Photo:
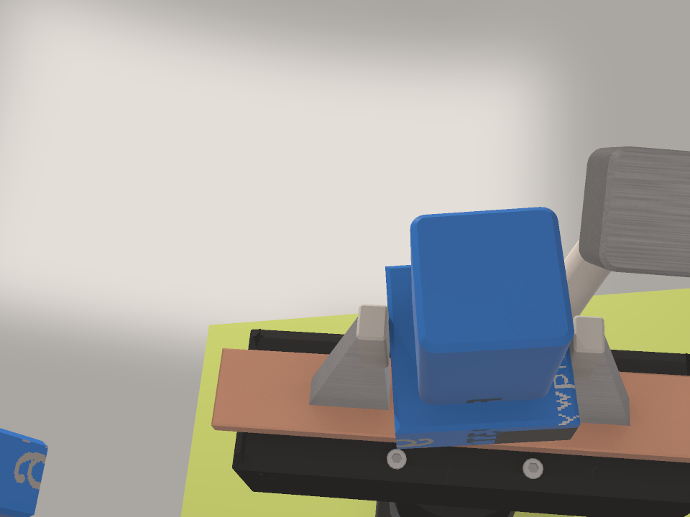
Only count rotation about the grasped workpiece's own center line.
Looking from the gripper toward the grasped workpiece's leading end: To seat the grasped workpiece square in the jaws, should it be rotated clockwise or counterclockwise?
Counterclockwise

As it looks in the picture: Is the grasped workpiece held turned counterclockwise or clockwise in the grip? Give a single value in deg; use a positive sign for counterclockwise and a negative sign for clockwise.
+7

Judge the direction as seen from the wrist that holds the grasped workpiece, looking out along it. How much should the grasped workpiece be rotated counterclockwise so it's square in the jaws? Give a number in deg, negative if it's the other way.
+7
